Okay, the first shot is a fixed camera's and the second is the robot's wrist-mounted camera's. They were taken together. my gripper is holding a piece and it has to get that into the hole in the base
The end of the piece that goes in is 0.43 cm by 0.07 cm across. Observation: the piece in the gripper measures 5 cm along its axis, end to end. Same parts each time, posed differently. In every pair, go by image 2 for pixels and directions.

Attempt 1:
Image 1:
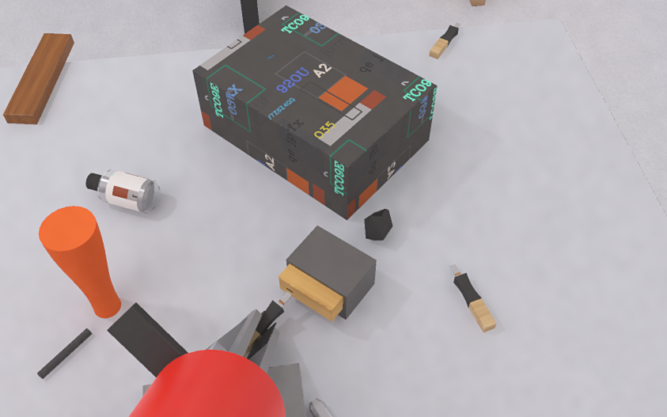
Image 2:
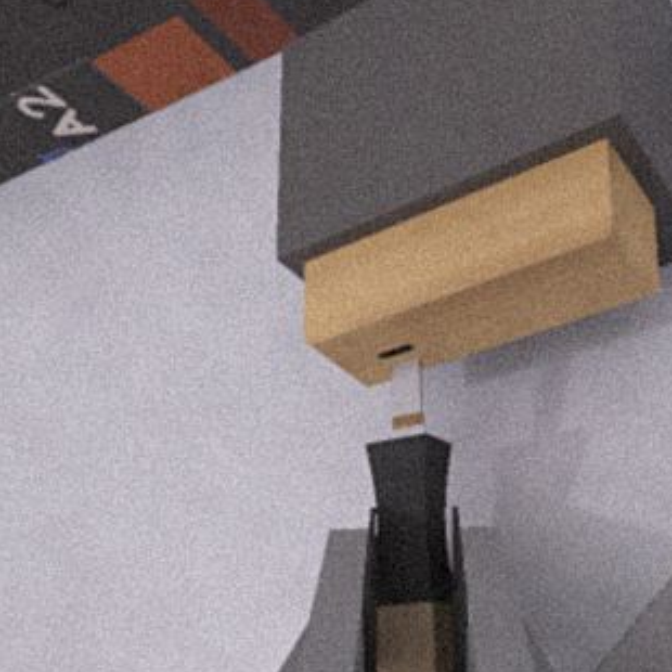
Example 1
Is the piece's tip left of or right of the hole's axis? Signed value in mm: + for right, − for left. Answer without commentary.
1.2

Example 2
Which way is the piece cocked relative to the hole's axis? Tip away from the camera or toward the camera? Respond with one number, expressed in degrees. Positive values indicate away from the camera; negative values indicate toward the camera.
-12

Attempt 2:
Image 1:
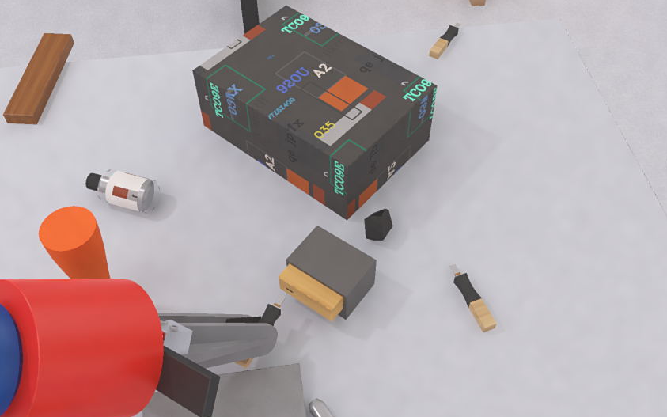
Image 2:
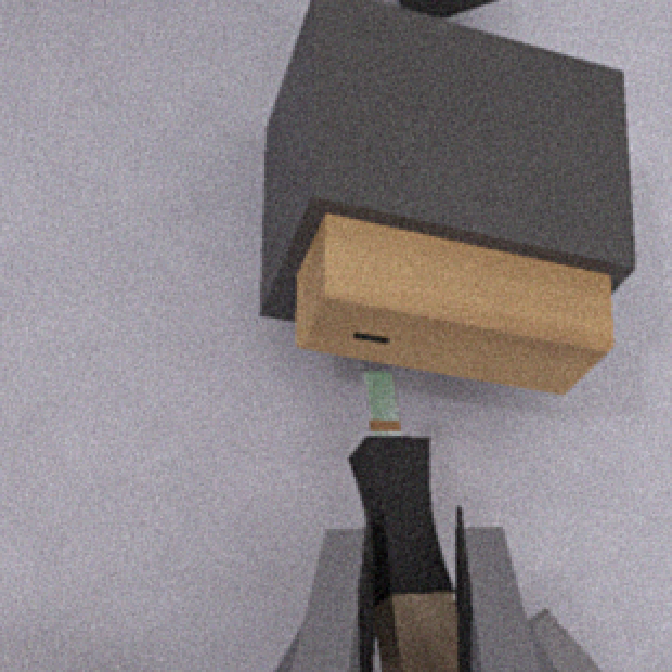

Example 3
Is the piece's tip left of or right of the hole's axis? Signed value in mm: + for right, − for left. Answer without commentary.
0.8

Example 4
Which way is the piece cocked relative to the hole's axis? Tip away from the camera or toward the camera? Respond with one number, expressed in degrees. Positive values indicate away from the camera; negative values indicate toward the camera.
-3

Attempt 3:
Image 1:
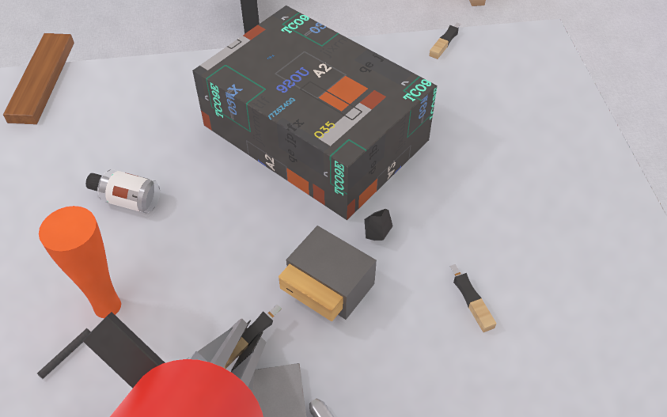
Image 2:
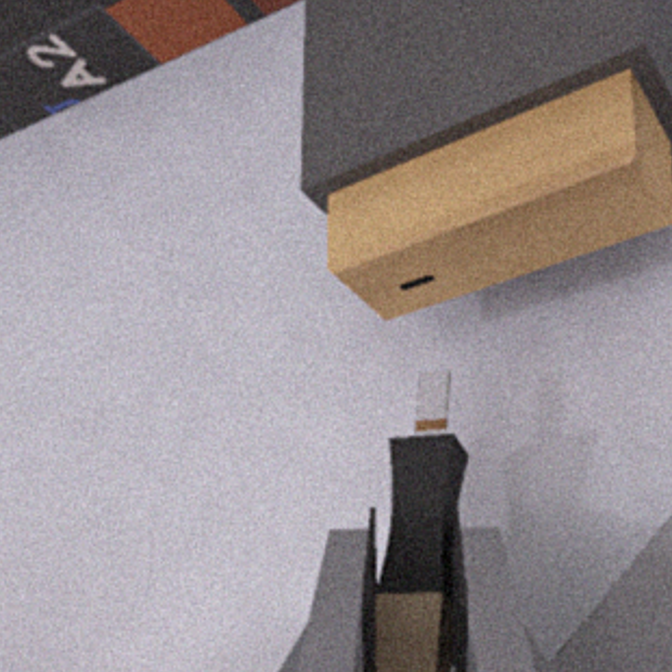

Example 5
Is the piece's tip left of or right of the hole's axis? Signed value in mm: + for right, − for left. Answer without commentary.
2.2

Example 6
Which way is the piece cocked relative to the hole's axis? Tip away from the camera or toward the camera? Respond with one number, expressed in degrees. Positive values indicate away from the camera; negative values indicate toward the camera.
-2
